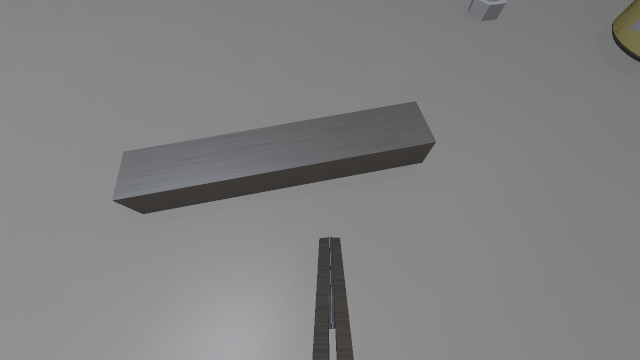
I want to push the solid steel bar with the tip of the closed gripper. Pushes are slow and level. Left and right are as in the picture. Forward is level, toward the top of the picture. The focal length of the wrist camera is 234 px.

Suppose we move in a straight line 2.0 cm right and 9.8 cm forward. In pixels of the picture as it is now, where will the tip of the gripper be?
(355, 106)

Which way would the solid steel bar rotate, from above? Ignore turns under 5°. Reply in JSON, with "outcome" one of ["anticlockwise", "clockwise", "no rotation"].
{"outcome": "anticlockwise"}

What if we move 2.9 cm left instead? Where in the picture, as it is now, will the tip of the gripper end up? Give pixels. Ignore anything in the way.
(275, 249)
